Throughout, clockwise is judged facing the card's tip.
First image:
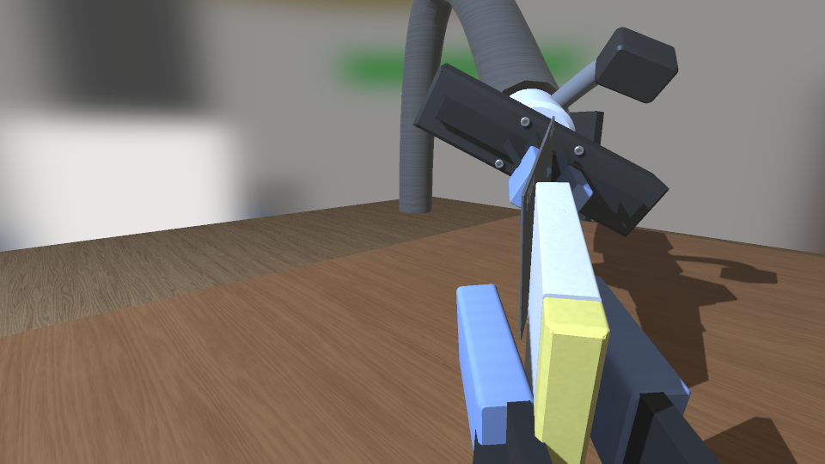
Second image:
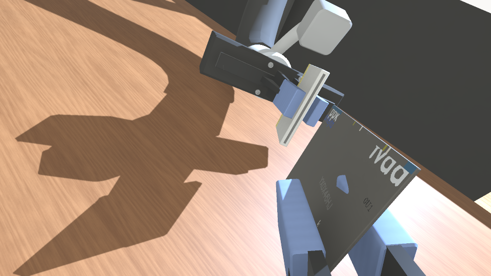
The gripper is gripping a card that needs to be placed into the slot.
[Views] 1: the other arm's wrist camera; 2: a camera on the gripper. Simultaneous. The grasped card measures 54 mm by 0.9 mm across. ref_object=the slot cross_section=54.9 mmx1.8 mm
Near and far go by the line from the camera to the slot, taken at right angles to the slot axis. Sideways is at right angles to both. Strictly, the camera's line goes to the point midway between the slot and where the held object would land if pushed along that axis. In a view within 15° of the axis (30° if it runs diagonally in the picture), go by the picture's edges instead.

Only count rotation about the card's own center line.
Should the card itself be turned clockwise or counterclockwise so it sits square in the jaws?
clockwise
